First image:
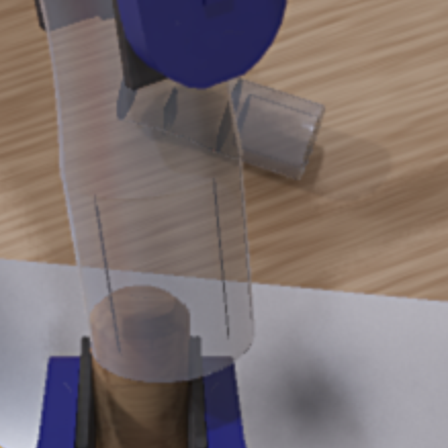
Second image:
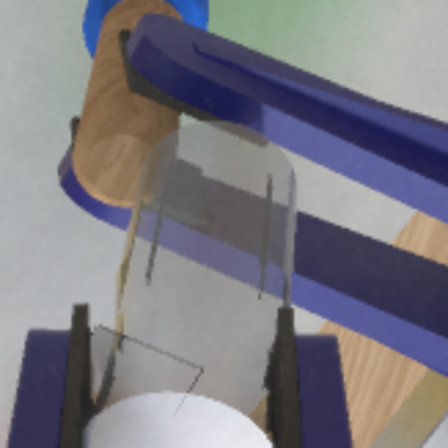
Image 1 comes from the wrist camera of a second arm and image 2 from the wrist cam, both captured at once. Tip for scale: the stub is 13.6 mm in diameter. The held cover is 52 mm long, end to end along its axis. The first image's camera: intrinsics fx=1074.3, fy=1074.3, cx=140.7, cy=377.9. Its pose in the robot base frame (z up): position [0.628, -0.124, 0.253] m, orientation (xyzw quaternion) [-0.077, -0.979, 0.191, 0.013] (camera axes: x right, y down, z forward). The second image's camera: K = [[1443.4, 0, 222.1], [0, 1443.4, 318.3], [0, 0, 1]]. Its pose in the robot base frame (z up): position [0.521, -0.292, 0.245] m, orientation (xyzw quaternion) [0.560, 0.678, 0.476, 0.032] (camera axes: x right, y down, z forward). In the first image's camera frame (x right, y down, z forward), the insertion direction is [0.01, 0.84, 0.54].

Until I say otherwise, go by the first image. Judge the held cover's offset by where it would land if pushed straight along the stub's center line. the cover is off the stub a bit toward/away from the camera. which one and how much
toward, 12 mm

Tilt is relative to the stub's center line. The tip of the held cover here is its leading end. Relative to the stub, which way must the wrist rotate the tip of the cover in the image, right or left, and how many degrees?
Left, 6 degrees

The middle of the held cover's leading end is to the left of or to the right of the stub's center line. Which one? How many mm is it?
4 mm right

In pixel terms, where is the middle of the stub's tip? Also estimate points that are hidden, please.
[139, 302]

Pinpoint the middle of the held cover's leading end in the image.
[173, 339]

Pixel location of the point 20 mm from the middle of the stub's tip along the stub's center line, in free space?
[138, 160]

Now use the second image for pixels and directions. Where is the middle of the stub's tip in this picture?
[122, 168]

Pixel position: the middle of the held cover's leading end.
[218, 188]

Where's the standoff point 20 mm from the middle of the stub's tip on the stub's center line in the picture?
[110, 245]

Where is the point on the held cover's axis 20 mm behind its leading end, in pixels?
[205, 280]

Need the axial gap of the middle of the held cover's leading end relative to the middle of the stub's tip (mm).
1

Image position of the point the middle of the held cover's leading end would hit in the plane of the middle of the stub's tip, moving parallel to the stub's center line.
[218, 183]

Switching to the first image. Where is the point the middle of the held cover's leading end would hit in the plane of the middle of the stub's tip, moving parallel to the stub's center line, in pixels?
[173, 347]

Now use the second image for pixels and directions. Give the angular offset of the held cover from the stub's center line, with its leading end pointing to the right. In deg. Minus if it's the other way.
3

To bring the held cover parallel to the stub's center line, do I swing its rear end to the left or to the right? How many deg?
3° right
